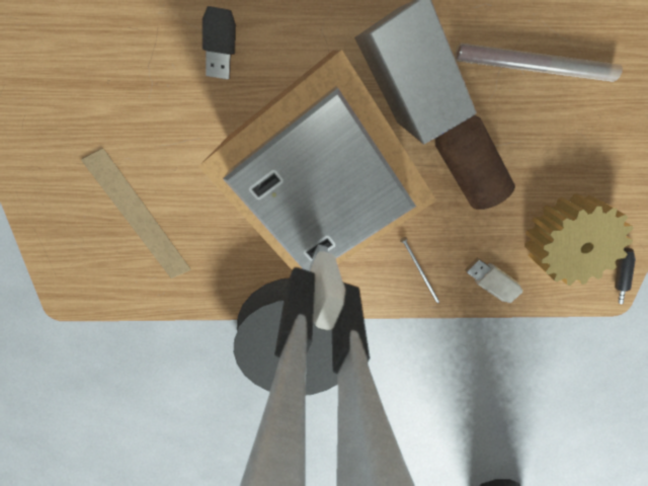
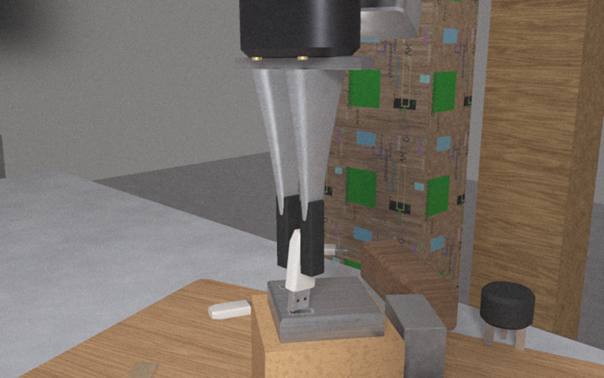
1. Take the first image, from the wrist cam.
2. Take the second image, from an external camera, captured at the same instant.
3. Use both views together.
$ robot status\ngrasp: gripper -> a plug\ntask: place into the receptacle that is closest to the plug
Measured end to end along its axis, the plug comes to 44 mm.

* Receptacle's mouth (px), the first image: (319, 248)
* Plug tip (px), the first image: (318, 257)
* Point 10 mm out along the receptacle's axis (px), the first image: (320, 259)
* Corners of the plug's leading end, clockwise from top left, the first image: (318, 244), (327, 247), (318, 270), (308, 267)
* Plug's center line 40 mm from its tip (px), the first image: (328, 306)
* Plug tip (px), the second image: (297, 308)
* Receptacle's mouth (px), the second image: (301, 311)
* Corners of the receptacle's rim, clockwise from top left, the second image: (289, 310), (311, 309), (312, 312), (290, 313)
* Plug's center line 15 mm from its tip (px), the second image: (300, 282)
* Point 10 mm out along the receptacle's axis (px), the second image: (301, 294)
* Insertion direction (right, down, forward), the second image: [-0.01, 0.97, 0.23]
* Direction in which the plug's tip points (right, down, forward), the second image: [-0.10, 0.97, 0.20]
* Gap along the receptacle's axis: 3 mm
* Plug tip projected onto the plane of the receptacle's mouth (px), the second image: (297, 313)
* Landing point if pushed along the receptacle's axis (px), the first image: (318, 254)
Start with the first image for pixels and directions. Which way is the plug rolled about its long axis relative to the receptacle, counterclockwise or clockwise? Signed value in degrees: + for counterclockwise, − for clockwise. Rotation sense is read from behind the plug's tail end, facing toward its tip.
33
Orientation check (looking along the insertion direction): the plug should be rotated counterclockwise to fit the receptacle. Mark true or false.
False
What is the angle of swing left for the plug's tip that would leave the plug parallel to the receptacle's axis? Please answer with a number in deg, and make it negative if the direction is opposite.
-4
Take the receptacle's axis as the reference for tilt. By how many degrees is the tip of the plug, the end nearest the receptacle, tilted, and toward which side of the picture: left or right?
4° to the left
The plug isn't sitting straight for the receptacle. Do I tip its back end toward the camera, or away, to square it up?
Away
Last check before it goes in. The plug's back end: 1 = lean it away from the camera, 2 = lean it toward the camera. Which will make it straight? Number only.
1
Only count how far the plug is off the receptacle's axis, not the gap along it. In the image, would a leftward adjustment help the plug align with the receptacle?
No
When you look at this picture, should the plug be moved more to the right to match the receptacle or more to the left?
right
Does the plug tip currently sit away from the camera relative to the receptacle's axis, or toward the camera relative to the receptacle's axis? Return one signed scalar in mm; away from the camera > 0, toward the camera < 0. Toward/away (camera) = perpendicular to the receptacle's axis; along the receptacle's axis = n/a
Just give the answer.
3
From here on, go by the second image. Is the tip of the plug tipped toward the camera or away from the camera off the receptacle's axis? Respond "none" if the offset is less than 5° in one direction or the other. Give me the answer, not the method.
none
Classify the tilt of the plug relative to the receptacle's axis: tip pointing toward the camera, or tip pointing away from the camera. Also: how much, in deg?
Toward, 1°
